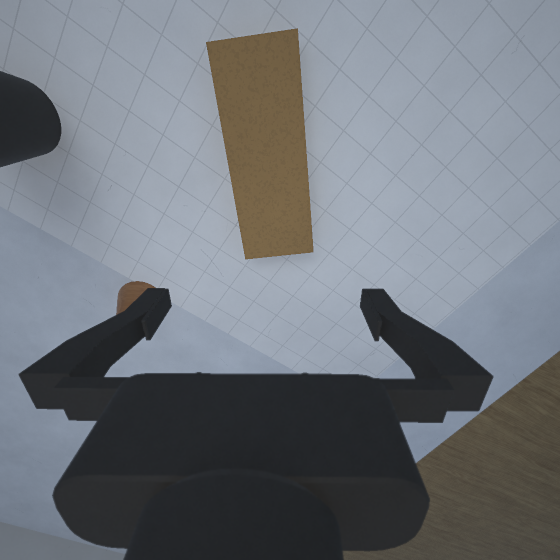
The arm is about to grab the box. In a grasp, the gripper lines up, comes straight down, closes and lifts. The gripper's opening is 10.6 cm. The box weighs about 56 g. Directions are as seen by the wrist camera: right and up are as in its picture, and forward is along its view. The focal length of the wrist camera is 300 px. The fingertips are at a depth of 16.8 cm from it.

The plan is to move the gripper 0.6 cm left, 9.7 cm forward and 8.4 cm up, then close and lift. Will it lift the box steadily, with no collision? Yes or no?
Yes

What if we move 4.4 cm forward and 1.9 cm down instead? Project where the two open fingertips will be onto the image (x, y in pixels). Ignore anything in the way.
(193, 320) and (343, 320)

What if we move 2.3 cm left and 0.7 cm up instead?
(129, 285) and (319, 285)

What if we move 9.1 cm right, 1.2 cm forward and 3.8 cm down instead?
(328, 359) and (506, 359)

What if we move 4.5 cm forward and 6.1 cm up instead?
(194, 207) and (344, 207)

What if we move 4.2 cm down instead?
(170, 372) and (360, 373)

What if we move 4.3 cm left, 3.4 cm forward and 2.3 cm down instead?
(125, 329) and (282, 329)

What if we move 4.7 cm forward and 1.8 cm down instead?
(194, 317) and (342, 318)

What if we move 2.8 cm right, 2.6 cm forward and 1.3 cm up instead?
(228, 274) and (392, 274)
